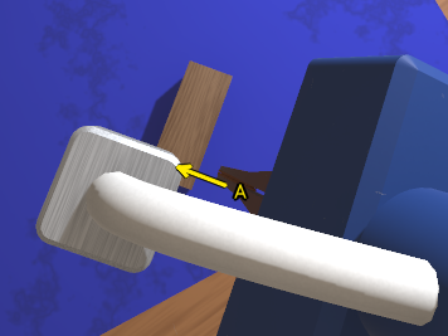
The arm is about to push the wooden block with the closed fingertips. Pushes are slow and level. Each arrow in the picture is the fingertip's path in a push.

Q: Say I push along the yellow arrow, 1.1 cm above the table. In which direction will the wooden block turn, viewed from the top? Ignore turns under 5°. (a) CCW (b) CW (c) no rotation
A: b
